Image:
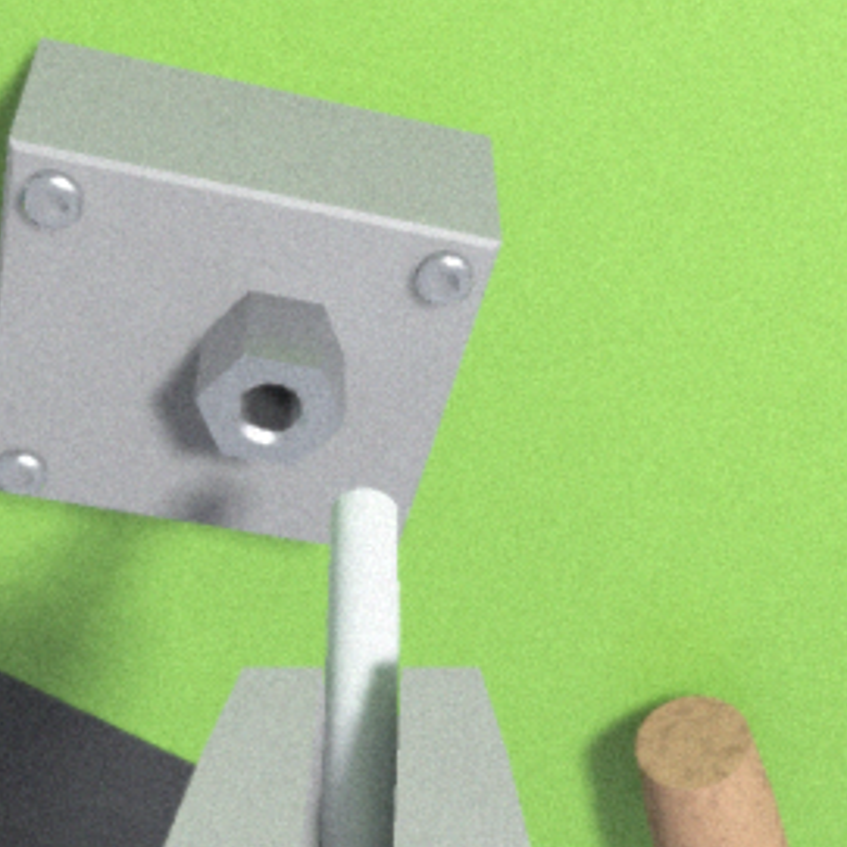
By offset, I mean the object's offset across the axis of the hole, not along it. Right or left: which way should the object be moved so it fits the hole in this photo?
left
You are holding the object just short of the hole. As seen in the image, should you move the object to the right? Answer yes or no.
No
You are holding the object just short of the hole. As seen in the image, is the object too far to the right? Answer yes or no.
Yes
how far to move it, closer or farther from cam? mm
farther, 4 mm
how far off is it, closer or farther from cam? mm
closer, 4 mm
